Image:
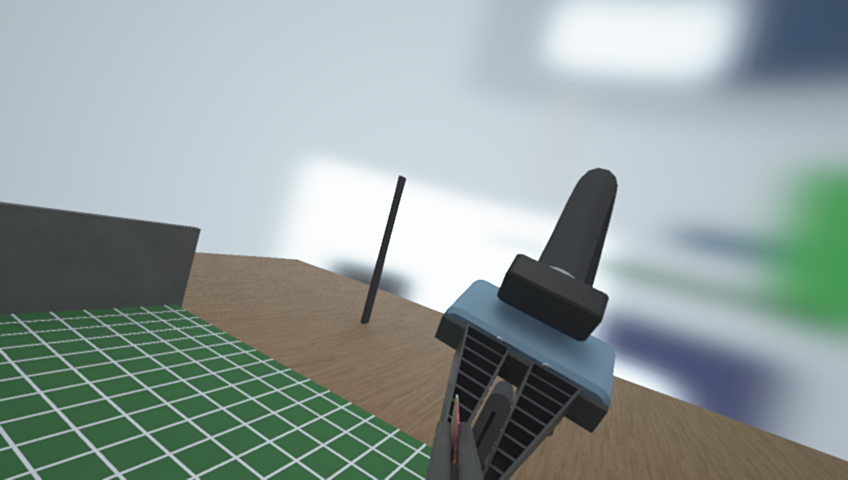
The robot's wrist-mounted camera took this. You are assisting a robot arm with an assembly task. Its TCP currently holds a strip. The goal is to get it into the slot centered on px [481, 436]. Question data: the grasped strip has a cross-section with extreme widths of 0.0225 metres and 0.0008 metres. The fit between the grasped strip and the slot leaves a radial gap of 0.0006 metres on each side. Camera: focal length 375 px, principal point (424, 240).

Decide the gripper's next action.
Tilt the strip's tail end 10° to the left and 10° toward the top of the picture, pivoting on its leading end. Roll it 19° clockwise, as seen from its tail end. Shift the strip 10.6 mm to the right and 7.8 mm toward the bottom of the picture. Then slide it straight in.

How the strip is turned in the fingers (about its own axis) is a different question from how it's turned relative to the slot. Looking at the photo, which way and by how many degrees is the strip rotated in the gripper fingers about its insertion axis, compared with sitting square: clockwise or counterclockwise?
clockwise, 9°
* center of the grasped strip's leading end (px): (452, 421)
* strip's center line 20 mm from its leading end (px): (453, 443)
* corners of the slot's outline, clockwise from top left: (492, 411), (496, 413), (470, 463), (467, 460)
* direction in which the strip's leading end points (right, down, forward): [0.07, 0.08, 0.99]

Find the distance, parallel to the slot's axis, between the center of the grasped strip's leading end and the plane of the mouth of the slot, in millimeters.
Hard to tell when looking along the axis: about 9 to 29 mm. A side view would settle it.
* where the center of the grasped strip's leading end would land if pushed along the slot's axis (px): (457, 416)
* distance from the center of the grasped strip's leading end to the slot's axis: 13.2 mm
